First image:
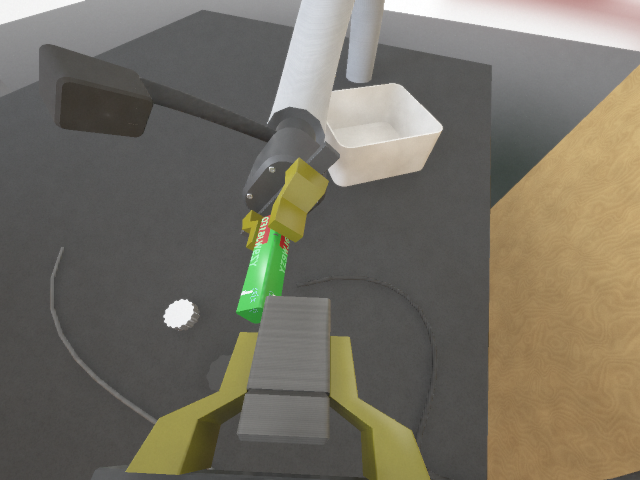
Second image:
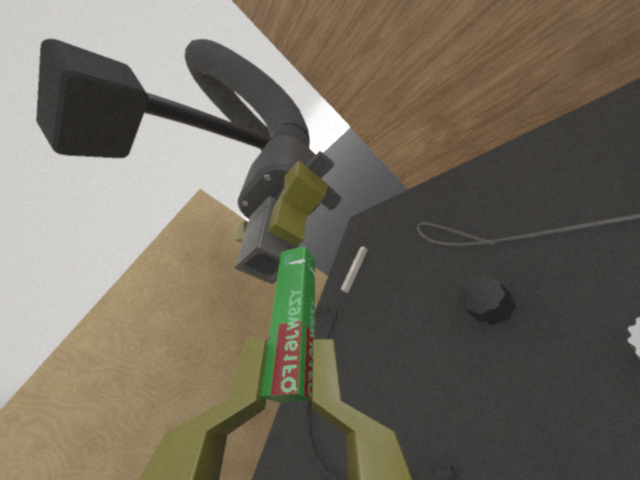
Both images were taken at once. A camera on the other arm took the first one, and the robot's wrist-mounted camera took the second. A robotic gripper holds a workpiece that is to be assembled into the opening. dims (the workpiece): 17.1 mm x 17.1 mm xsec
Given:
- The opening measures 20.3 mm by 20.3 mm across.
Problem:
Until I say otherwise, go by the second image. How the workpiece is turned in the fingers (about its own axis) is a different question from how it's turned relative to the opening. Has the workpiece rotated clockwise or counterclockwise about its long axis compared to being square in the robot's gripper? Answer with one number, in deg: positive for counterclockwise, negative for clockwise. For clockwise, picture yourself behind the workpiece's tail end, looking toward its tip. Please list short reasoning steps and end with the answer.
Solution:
Across its tip, its midline runs from (286,260) to (311,254)
Square in the fingers, that would run from (284,257) to (312,257)
So it's rolled about 22° counterclockwise
Answer: +22
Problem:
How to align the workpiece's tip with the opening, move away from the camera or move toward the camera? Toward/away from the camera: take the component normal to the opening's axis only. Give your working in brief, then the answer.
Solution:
The second image: tip at (298,257), opening at (265,267)
The first image: tip at (257,316), opening at (299,311)
Let g be the gap along the axis, d the offset away from the second image's camera, and s the offset to the right in the second image
s ≈ 19.8 mm
In the second image it looks -9.3 mm out along the axis: 0.83 g + 0.56 d - 0.04 s = -9.3
In the first image it looks -22.5 mm across the axis (right is positive): 0.9 d - 0.43 s = -22.5
Solving: g = 0.2 mm, d = -15.5 mm
Answer: away
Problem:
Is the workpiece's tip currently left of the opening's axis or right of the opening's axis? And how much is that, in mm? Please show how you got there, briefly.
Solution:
Tip at (298,257), opening at (265,267)
Gap along the axis ≈ 0.3 mm
Pushed straight in, it lands at (298,257)
Its miss has a component of 31.3 px right
Scale that way ≈ 1.58 px/mm
Offset = 31.3 / 1.58 = 19.8 mm
Answer: 19.8 mm right
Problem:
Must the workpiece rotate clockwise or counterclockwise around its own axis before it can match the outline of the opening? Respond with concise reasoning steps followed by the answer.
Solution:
Across its tip, its midline runs from (286,260) to (311,254)
Matched to the opening, that would run from (290,263) to (307,250)
So it's rolled about 27° clockwise
Answer: counterclockwise
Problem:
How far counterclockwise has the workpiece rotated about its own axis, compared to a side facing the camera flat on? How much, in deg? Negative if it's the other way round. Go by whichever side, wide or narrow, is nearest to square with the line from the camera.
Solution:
+28
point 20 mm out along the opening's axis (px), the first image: (302,277)
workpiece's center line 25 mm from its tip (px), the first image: (265,276)
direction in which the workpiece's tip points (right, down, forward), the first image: [-0.03, 0.75, -0.66]
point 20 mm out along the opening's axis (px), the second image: (260,295)
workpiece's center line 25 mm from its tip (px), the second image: (295,293)
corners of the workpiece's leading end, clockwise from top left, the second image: (279,252), (305,245), (316,262), (292,267)
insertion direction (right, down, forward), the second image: [0.00, -0.74, 0.67]
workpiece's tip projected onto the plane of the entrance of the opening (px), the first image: (257,316)
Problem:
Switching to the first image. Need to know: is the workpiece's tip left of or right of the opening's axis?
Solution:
left
